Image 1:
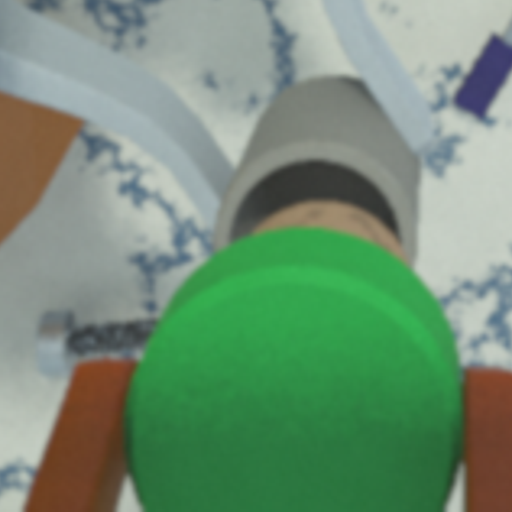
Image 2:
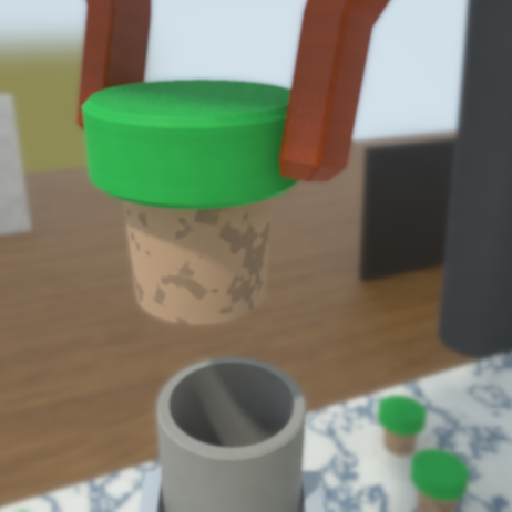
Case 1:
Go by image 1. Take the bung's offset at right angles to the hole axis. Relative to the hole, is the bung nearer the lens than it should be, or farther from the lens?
Nearer
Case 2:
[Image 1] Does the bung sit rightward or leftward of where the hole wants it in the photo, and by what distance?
Rightward, 2 mm
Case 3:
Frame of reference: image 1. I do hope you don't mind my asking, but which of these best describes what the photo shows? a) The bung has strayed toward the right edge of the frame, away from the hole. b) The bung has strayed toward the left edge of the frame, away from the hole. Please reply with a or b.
a
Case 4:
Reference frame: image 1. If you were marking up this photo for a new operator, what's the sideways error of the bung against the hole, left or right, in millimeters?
Right, 2 mm
